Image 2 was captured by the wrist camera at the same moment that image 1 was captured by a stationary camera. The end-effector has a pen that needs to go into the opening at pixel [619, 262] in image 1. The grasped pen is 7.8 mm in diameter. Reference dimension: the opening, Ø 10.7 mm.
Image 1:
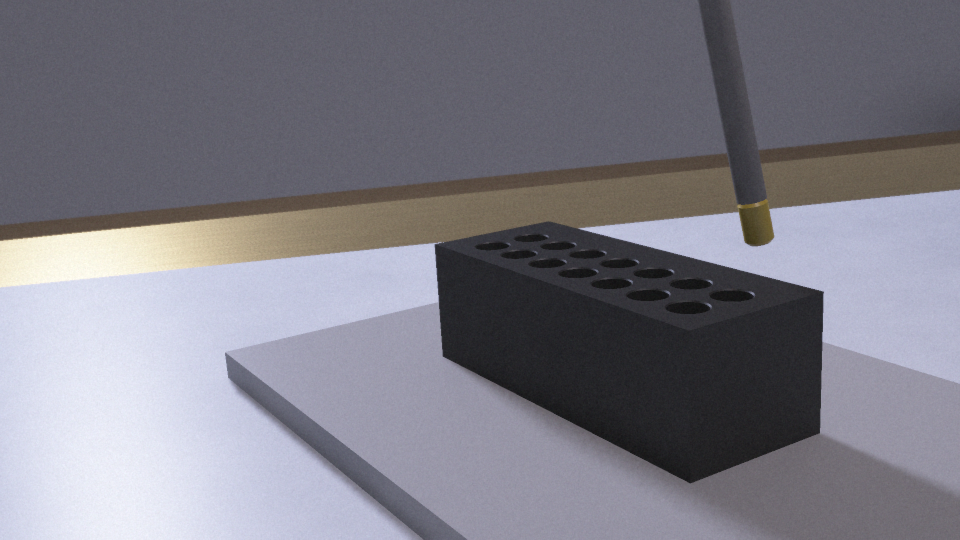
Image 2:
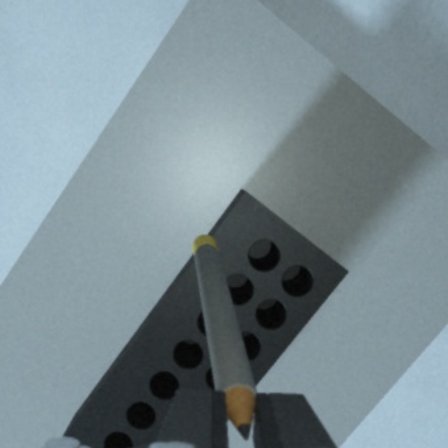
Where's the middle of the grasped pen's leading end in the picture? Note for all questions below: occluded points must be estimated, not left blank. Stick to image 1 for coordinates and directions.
(760, 242)
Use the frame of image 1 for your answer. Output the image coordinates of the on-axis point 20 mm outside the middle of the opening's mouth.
(617, 194)
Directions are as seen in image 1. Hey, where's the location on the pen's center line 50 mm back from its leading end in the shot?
(724, 56)
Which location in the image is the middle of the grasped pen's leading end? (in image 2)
(204, 245)
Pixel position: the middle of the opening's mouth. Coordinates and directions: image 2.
(188, 354)
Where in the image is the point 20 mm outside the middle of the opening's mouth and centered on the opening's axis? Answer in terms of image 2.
(186, 370)
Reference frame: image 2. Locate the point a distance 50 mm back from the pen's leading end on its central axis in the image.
(215, 298)
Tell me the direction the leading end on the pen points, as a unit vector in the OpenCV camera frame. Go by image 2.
[-0.05, -0.45, 0.89]
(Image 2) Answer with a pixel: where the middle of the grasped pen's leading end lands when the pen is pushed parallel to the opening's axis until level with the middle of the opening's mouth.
(204, 242)
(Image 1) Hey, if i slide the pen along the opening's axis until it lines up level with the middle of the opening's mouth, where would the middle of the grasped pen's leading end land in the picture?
(759, 273)
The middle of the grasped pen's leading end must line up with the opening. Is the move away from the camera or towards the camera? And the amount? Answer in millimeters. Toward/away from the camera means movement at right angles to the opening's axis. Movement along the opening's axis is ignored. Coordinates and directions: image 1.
away, 13 mm
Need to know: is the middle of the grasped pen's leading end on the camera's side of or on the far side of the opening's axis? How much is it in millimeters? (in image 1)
camera's side, 13 mm
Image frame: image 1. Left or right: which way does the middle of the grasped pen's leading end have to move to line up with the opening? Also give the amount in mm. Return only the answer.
left, 38 mm
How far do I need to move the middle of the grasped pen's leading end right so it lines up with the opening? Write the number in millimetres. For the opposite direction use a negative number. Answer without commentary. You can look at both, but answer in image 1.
-38
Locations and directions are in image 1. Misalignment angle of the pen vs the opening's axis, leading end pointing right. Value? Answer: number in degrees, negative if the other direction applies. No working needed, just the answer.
10.7
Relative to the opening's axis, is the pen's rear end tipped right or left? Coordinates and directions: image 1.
left
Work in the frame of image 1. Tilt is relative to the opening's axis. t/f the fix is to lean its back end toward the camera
false
